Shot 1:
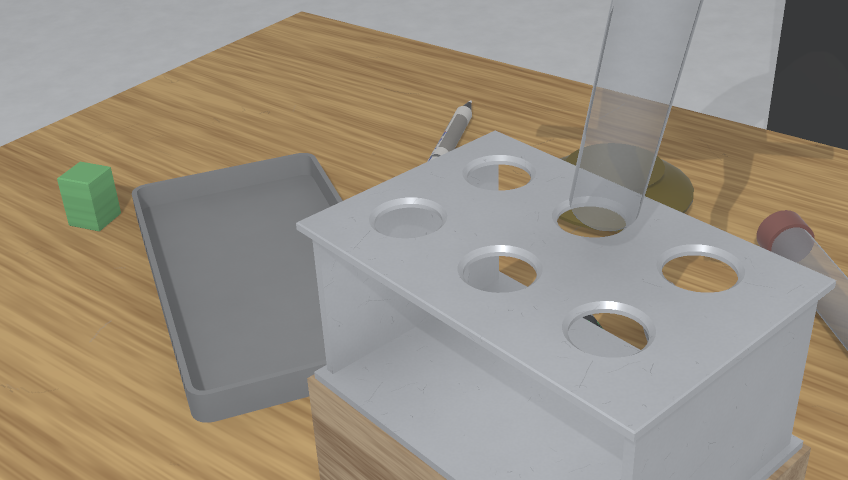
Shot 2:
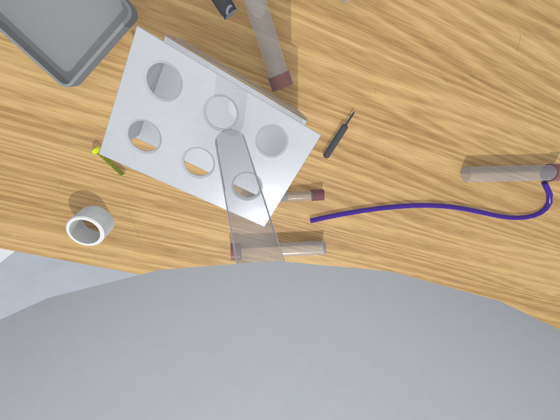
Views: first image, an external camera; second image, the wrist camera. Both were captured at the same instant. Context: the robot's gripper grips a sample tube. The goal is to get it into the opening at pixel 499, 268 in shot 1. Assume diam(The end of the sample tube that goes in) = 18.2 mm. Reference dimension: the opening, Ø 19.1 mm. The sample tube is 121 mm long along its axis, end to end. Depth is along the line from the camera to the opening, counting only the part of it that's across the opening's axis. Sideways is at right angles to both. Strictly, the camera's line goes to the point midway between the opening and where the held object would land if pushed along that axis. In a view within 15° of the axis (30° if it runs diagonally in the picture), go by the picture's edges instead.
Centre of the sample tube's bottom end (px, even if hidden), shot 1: (604, 205)
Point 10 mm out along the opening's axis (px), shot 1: (499, 235)
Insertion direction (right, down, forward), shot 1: [0.04, 0.84, 0.54]
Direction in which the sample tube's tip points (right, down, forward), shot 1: [-0.03, 0.60, 0.80]
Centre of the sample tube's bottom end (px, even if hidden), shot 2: (230, 141)
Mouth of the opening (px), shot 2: (198, 163)
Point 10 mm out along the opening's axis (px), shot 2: (195, 168)
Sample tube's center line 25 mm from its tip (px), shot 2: (236, 166)
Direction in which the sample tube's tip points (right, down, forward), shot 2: [-0.25, -0.70, 0.67]
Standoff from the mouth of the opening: 13 mm
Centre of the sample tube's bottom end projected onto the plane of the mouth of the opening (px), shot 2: (231, 137)
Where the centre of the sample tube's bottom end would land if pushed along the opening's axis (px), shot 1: (601, 246)
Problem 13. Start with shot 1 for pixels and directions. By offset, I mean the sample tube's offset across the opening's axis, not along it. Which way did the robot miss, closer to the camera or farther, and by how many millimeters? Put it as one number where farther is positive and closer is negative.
+11 mm
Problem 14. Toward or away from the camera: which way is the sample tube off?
Away from the camera
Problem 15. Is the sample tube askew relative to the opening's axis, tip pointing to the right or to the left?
Left
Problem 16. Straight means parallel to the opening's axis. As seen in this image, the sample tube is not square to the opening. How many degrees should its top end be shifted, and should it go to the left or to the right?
6 degrees, to the left
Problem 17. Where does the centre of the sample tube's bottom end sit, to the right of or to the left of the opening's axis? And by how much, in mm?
Right, 26 mm
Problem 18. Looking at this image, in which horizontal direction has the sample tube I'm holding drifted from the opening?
To the right.
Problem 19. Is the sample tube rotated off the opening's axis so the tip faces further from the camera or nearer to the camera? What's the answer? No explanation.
Further
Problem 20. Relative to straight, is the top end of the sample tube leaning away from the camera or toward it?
It leans 20 degrees toward the camera.
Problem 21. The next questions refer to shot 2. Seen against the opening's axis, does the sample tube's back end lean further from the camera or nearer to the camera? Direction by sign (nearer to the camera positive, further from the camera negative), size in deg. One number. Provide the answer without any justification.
-11
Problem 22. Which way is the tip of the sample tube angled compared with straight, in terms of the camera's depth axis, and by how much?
Toward the camera, 11°
